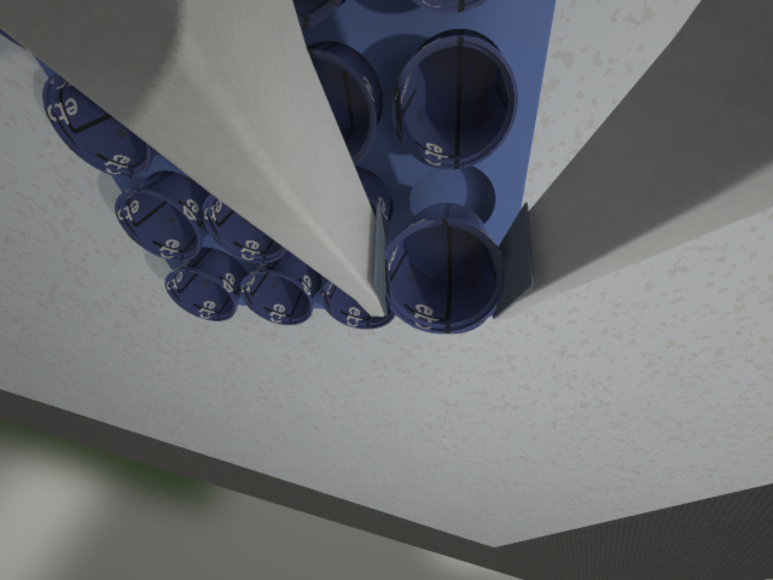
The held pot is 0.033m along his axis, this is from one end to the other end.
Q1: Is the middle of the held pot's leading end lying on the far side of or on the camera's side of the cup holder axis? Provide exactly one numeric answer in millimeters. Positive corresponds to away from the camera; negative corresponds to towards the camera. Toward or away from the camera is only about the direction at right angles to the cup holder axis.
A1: 2.5
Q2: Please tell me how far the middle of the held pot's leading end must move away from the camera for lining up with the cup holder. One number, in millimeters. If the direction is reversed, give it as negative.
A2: -2.5
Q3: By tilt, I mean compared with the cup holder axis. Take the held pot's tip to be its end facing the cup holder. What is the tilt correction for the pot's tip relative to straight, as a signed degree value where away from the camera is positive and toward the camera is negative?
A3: -17°
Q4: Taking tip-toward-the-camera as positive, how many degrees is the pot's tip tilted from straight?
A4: -17 degrees
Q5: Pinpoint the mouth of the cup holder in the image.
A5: [451, 202]
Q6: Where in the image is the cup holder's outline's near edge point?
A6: [454, 162]
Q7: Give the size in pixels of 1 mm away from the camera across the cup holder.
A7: 2.1
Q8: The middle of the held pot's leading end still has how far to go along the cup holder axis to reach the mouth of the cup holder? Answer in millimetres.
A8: 26.1 mm
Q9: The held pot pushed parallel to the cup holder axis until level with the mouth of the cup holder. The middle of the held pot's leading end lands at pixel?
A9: [447, 207]
